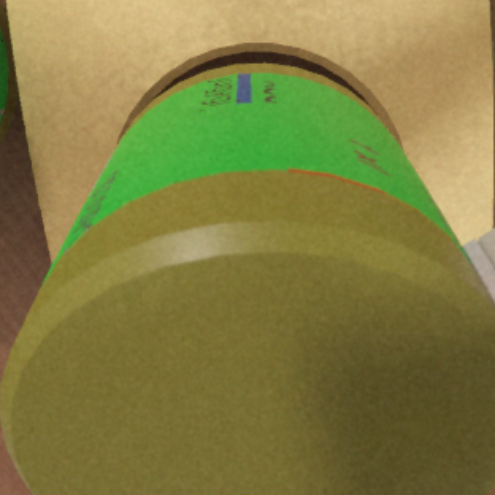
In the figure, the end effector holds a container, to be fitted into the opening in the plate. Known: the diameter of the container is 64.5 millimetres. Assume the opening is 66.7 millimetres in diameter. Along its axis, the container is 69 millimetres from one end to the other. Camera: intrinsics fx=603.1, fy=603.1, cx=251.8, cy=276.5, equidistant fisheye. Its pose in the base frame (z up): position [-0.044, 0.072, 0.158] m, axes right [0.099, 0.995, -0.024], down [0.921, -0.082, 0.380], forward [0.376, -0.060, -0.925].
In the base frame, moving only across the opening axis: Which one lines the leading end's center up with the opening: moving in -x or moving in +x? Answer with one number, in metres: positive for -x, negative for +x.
-0.0001
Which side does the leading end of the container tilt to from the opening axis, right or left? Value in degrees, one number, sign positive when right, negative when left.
-2
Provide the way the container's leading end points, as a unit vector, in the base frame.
[-0.18, -0.01, -0.98]
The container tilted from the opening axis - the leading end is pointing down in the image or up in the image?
up
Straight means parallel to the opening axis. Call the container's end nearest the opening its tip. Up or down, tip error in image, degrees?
Up 10°
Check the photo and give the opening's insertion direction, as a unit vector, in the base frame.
[0.00, 0.00, -1.00]
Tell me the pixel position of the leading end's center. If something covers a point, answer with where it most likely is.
(257, 212)
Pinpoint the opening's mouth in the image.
(258, 196)
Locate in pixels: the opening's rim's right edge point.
(400, 199)
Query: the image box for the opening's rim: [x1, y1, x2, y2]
[117, 51, 400, 325]
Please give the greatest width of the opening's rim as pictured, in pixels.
283 px
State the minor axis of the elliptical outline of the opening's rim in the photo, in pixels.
272 px
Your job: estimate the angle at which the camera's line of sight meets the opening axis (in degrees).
15°
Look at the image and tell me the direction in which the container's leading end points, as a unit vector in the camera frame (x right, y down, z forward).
[-0.01, -0.54, 0.84]
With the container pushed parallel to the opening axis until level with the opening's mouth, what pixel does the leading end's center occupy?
(258, 196)
